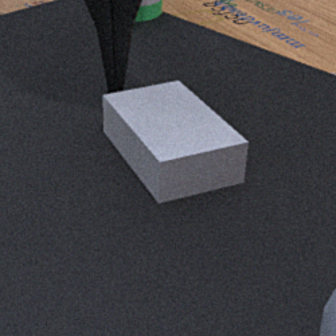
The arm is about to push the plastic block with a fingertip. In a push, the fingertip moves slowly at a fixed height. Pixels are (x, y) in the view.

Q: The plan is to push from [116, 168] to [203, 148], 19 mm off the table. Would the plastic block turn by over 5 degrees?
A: Yes.

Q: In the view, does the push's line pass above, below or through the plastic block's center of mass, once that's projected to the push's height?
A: Below it
